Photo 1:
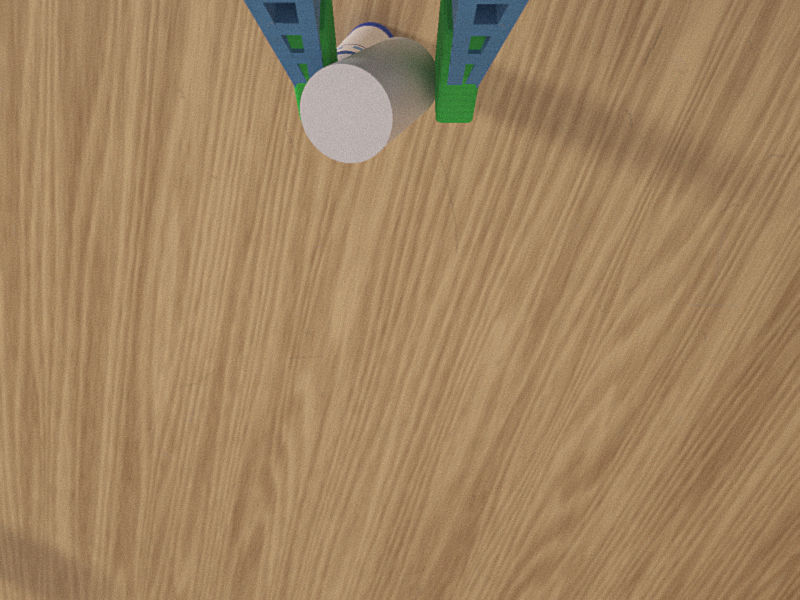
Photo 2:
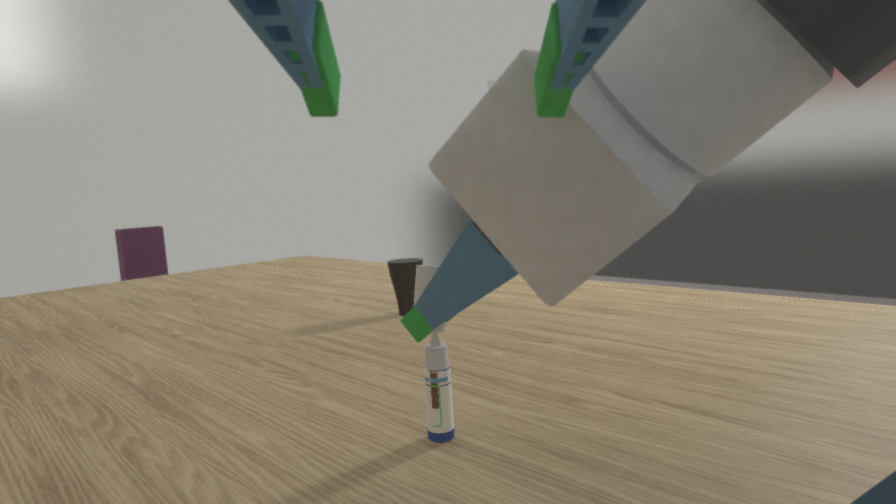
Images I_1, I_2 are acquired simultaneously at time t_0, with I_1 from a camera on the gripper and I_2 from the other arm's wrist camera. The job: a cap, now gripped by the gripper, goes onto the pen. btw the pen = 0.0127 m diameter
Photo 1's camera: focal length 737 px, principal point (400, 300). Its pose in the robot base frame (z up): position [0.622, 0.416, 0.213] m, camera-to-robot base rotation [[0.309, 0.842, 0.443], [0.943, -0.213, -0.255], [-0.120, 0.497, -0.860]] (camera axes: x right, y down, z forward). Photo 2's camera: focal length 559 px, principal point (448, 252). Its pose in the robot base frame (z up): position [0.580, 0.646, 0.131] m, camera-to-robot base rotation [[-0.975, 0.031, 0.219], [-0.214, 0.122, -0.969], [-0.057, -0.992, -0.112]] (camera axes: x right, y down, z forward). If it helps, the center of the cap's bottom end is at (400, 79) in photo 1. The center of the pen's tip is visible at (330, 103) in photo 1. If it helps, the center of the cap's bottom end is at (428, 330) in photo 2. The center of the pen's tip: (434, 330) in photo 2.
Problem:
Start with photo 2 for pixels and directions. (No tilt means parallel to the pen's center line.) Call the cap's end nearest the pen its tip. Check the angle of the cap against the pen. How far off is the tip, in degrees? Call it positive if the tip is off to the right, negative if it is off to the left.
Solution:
-7°

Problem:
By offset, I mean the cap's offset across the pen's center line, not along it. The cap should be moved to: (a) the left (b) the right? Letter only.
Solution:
b

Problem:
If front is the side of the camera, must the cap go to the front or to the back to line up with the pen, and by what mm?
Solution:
To the back, 16.7 mm.

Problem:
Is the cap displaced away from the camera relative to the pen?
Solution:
No

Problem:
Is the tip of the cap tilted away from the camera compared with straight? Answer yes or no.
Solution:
no

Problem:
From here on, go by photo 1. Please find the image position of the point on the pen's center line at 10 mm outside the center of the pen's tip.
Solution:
(320, 116)

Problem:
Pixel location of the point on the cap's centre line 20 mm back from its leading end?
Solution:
(368, 100)

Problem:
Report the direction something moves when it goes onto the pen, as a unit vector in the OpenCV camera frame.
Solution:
[0.12, -0.50, 0.86]

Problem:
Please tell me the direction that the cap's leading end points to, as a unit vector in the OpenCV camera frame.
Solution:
[0.29, -0.44, 0.85]

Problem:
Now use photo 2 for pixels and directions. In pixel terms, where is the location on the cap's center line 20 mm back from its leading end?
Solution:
(431, 289)

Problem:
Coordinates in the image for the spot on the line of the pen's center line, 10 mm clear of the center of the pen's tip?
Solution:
(433, 311)

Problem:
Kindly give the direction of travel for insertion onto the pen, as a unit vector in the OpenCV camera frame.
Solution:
[0.06, 0.99, 0.11]

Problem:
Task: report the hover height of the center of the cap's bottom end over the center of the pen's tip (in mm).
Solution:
4.7

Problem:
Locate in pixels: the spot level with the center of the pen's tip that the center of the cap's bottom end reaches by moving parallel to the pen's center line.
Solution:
(429, 339)

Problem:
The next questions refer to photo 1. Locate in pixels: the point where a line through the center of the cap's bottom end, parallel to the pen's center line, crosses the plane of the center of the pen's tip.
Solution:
(403, 74)
